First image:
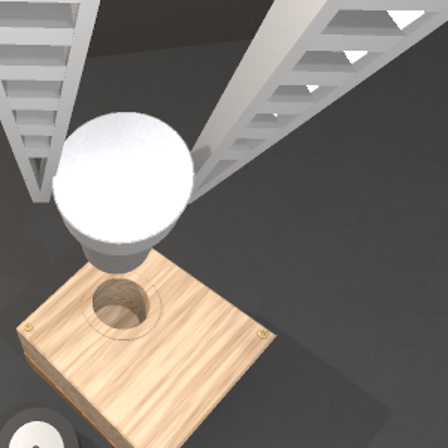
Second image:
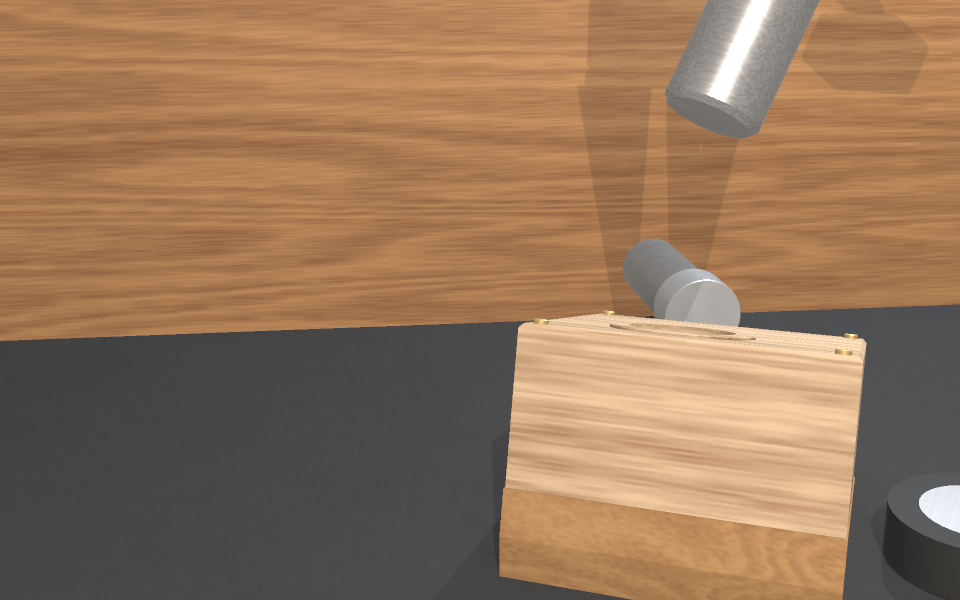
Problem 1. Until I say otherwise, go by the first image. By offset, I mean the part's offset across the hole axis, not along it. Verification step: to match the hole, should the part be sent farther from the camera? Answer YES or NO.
NO
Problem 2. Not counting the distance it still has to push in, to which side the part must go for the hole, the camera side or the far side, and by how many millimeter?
To the camera side, 1 mm.
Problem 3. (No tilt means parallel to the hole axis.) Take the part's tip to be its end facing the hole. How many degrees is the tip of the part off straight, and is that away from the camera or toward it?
21°, away from the camera
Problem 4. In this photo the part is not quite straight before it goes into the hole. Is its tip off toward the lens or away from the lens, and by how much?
Away from the lens, 21°
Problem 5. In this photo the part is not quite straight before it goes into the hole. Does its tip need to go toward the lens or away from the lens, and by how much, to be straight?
Toward the lens, 21°
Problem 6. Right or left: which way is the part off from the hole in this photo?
It's off to the left.
